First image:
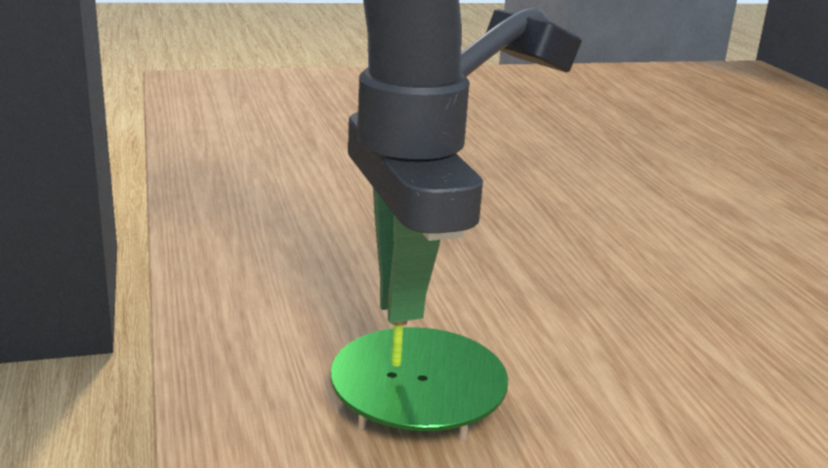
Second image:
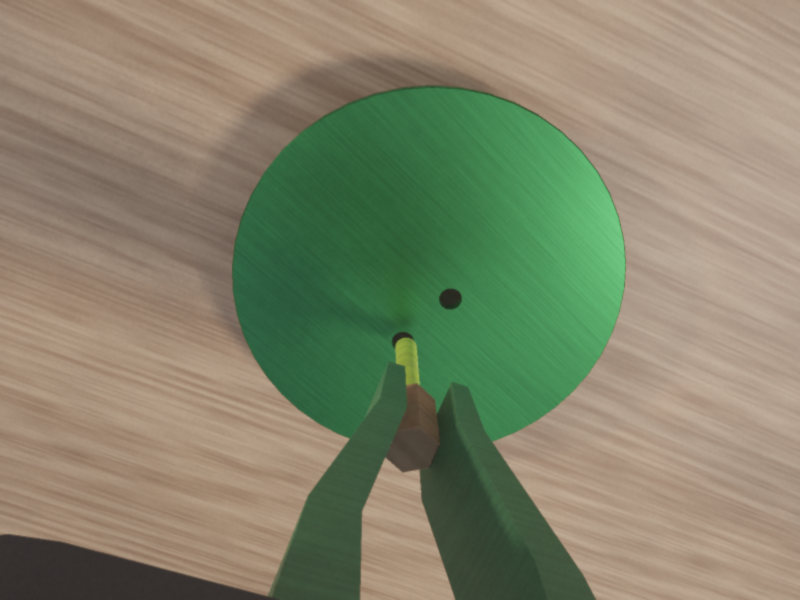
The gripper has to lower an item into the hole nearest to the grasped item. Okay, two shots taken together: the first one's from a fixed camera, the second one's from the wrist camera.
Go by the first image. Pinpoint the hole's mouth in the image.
(391, 375)
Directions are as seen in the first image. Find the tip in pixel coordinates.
(396, 363)
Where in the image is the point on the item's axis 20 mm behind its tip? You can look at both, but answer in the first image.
(397, 337)
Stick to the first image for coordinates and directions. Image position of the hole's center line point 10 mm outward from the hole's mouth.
(392, 362)
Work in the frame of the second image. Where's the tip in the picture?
(406, 347)
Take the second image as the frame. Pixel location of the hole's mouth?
(402, 342)
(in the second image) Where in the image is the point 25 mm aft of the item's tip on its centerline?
(408, 390)
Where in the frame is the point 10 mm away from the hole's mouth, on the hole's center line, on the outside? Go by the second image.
(403, 357)
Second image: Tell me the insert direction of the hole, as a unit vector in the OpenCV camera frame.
[-0.01, -0.40, 0.92]
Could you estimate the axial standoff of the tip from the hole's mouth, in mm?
9
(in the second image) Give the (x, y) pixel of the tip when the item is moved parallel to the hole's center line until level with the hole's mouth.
(405, 334)
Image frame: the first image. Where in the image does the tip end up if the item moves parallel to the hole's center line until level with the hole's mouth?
(395, 374)
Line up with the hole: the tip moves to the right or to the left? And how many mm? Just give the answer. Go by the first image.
2 mm left
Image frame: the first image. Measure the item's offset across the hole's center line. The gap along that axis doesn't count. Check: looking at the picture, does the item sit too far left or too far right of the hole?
Too far right
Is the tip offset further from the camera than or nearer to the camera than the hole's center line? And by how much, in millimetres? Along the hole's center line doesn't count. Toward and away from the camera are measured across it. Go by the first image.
1 mm further
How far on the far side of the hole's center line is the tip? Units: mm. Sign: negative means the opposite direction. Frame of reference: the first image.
+1
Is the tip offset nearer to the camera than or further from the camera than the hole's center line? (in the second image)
Nearer
